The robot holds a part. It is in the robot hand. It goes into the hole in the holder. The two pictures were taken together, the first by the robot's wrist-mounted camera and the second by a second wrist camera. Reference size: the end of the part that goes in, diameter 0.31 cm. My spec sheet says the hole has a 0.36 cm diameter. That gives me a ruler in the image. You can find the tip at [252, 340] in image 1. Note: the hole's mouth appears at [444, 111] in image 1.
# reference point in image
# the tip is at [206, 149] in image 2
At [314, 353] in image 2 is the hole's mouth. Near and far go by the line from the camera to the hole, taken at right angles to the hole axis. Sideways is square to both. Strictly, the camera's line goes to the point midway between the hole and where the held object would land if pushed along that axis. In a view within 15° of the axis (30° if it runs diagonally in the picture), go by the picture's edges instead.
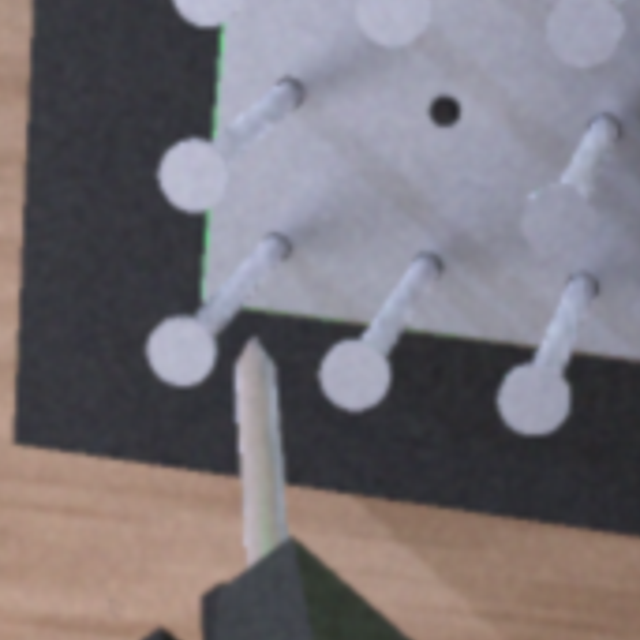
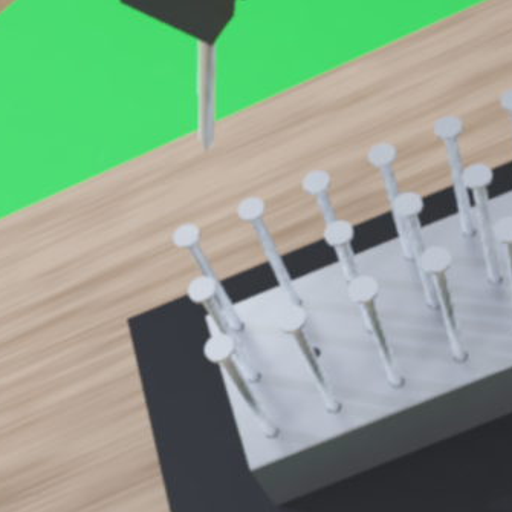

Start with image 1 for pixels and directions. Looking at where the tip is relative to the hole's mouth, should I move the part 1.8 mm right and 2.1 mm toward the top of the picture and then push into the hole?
Not yet. Tilt the part's tail end 15° left and 15° toward the top of the picture, pivoting on its tip. Then make that move, and push it straight in.
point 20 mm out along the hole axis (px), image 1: [415, 147]
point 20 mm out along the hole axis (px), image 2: [295, 314]
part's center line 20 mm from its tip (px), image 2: [206, 89]
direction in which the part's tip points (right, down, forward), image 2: [-0.04, 0.48, 0.87]
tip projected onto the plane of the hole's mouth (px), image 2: [311, 362]
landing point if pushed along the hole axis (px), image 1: [427, 130]
